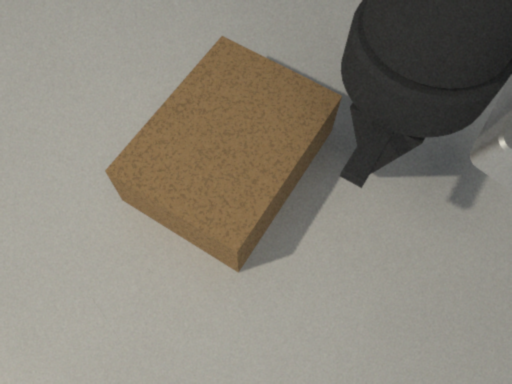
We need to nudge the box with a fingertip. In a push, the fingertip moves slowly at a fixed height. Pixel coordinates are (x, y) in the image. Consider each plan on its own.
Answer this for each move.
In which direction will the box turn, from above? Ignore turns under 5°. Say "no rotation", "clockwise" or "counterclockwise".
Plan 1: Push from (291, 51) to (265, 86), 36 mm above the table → no rotation
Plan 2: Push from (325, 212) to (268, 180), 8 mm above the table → no rotation
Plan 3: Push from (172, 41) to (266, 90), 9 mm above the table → clockwise
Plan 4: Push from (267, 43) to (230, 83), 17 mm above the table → counterclockwise
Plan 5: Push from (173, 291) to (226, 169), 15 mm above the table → no rotation
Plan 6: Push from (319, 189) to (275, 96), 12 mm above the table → counterclockwise
